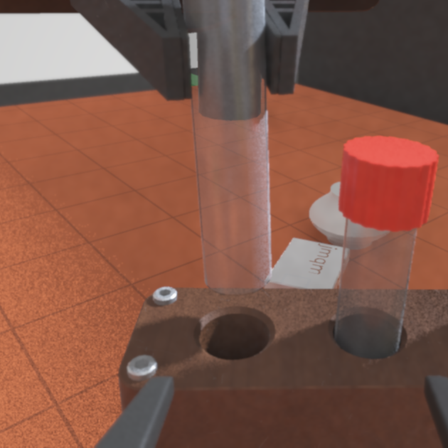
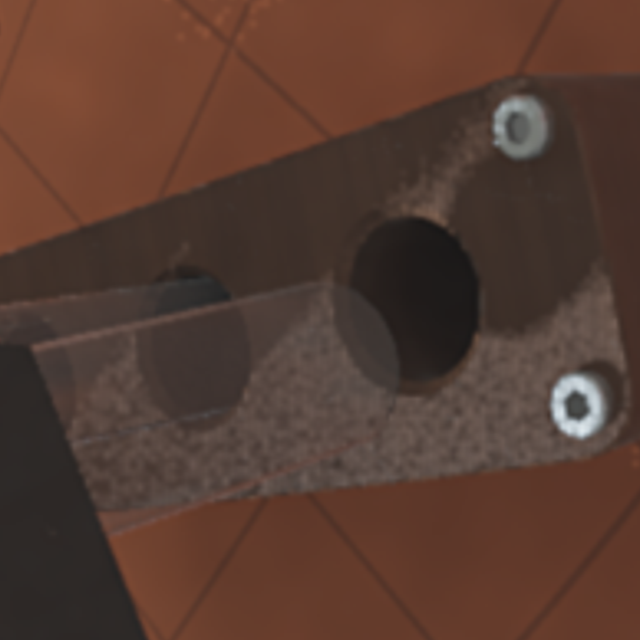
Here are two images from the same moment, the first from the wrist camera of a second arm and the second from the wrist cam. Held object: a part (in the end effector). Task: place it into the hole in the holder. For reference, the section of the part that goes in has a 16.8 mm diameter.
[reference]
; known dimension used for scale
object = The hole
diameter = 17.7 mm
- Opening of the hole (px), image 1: [235, 331]
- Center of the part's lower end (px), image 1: [238, 279]
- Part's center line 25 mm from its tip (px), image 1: [233, 186]
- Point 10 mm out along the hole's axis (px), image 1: [235, 297]
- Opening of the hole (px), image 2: [404, 300]
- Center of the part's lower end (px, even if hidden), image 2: [335, 364]
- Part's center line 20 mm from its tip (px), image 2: [199, 404]
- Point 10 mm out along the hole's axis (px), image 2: [342, 312]
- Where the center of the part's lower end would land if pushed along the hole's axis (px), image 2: [410, 347]
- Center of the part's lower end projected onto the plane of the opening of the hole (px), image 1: [238, 318]
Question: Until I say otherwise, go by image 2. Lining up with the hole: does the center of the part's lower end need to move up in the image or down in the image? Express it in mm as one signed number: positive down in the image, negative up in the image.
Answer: -4.9
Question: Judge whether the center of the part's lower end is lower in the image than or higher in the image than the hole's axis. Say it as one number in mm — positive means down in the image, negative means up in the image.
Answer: +4.9
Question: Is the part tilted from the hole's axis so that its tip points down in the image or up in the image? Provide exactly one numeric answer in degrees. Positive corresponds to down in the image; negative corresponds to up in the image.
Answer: -2.7
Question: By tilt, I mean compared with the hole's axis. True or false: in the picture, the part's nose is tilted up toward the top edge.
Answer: True
